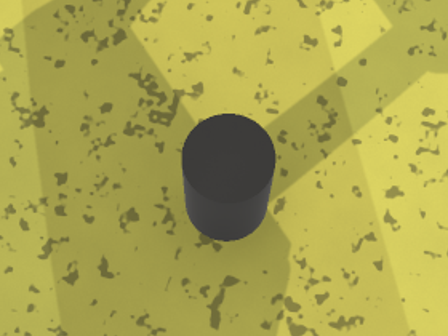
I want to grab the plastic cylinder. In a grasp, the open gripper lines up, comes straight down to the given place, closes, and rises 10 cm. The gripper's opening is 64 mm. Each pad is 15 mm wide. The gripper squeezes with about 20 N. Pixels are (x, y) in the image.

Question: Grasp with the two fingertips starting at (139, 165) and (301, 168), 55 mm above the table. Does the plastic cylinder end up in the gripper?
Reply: Yes
